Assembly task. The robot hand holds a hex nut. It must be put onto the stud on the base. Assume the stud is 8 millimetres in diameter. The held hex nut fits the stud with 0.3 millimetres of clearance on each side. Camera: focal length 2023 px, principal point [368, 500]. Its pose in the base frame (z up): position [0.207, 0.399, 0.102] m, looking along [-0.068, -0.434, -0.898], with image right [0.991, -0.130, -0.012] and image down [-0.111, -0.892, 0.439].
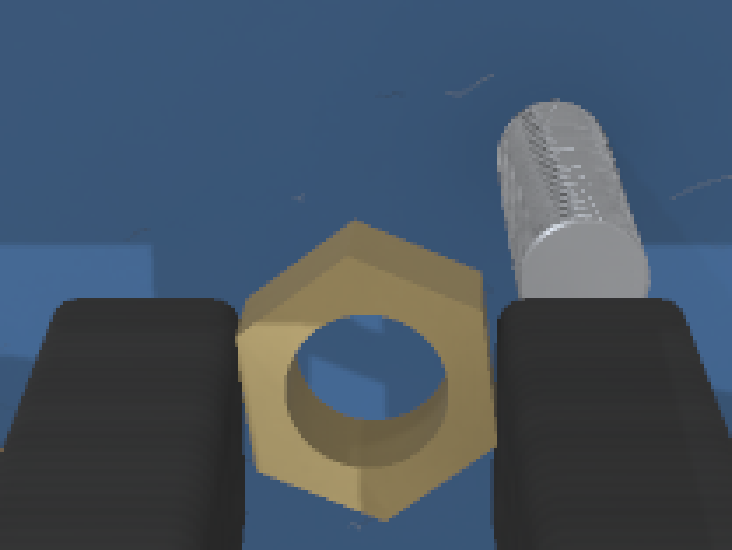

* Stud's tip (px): [583, 281]
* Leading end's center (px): [372, 348]
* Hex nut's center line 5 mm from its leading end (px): [368, 380]
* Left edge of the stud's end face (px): [518, 289]
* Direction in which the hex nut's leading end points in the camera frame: [0.05, -0.41, 0.91]
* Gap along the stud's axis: 8.9 mm
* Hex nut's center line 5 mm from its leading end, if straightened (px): [371, 383]
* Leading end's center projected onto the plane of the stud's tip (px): [374, 291]

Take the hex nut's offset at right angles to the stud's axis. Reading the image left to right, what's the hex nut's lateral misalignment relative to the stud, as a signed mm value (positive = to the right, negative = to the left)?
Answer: -12.2 mm

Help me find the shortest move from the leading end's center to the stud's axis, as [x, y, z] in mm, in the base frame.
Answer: [12.2, -0.9, 0.0]

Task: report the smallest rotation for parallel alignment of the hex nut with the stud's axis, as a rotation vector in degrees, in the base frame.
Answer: [2, 2, 0]

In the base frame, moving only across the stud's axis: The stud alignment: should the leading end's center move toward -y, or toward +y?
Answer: -y

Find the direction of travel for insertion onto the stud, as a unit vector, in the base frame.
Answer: [0.00, 0.00, -1.00]
